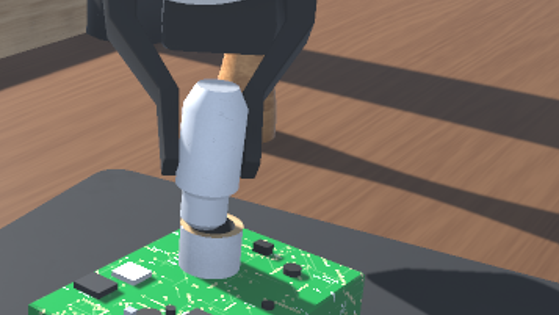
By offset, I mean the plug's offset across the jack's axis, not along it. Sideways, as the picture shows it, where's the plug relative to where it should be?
Too far left
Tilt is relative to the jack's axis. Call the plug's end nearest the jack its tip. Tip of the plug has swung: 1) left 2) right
1
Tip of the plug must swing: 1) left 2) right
2
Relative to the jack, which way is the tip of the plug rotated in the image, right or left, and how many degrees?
Left, 2 degrees
